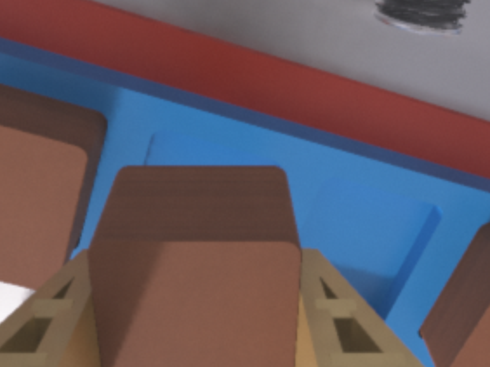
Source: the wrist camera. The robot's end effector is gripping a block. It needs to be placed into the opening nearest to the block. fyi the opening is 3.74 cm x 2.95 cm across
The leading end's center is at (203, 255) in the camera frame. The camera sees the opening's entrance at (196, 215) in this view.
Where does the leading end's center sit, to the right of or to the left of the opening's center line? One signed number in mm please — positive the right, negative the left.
1.9
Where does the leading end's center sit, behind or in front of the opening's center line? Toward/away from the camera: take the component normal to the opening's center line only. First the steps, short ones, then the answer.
Leading end at (203, 255), opening at (196, 215)
Gap along the axis ≈ 26.9 mm
Pushed straight in, it lands at (208, 179)
Its miss has a component of 37.5 px toward the viewer
Scale that way ≈ 3.84 px/mm
Offset = 37.5 / 3.84 = 9.8 mm
Answer: In front
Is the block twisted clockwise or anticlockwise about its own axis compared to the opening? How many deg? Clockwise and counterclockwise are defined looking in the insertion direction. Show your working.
Across its leading end, its midline runs from (123, 255) to (283, 255)
Matched to the opening, that would run from (125, 235) to (279, 274)
So it's rolled about 17° anticlockwise
Answer: 17° anticlockwise
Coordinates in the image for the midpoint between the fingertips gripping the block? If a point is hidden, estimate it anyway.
(201, 284)
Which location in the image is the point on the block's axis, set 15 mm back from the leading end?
(199, 317)
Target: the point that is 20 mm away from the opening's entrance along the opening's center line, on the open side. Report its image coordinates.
(191, 273)
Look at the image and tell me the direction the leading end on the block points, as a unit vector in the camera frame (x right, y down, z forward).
[0.00, -0.41, 0.91]
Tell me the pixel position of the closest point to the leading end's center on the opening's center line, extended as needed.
(189, 298)
